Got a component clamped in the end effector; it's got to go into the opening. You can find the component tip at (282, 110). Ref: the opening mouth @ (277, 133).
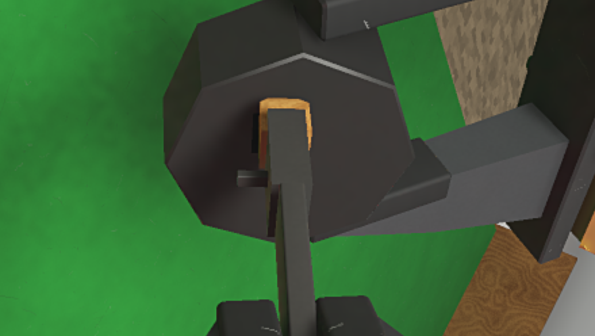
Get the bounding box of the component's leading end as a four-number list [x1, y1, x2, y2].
[266, 98, 298, 122]
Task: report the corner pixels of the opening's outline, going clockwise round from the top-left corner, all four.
(253, 113), (305, 112), (301, 152), (251, 153)
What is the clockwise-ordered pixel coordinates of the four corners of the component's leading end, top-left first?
(268, 98), (298, 98), (295, 122), (266, 121)
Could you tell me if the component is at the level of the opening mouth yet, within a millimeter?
yes
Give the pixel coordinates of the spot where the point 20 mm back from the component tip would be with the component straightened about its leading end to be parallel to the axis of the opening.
(298, 211)
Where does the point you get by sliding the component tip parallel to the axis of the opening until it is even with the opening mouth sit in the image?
(281, 109)
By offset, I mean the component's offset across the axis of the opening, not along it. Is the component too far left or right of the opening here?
right
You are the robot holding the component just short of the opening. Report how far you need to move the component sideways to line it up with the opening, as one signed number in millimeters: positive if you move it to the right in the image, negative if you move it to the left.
-1.1 mm
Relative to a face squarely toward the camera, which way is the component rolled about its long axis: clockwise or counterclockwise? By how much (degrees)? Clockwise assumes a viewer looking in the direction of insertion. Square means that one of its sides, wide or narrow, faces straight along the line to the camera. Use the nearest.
clockwise, 7 degrees
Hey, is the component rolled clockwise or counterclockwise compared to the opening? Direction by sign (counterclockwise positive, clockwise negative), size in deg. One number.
0
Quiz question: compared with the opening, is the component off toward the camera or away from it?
Toward it
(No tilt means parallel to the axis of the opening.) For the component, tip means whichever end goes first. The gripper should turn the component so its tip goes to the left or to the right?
So the tip goes to the left.
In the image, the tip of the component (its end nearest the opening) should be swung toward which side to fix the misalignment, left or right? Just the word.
left
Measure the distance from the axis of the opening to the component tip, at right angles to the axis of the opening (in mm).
4.4 mm
